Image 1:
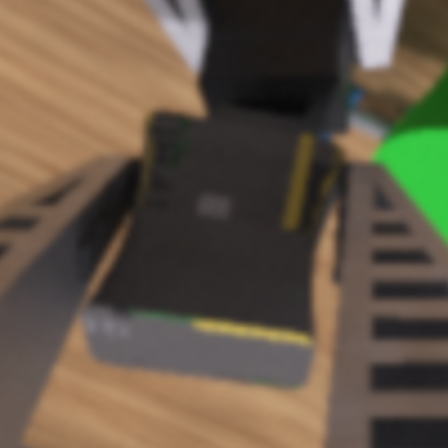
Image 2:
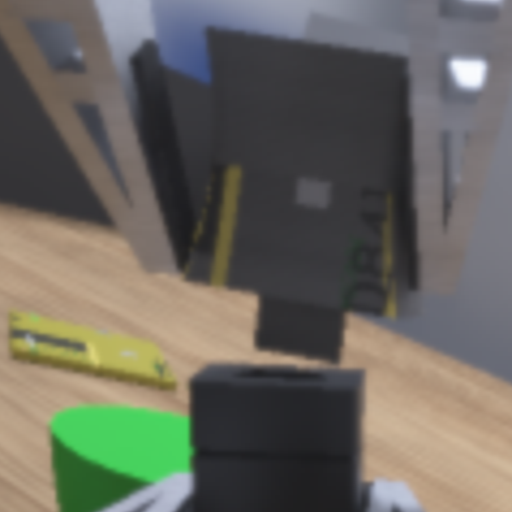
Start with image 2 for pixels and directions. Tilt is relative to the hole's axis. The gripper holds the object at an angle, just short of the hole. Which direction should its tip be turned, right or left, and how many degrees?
Right, 6.3 degrees
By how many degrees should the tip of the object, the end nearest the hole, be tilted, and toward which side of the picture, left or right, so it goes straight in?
6.3° to the right
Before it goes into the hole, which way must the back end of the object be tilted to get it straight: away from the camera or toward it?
The back end must be tilted 2.9° toward the camera.
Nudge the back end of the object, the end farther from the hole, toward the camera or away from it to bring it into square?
Toward the camera
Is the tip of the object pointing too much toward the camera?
Yes
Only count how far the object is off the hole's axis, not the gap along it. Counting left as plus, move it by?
2.0 mm
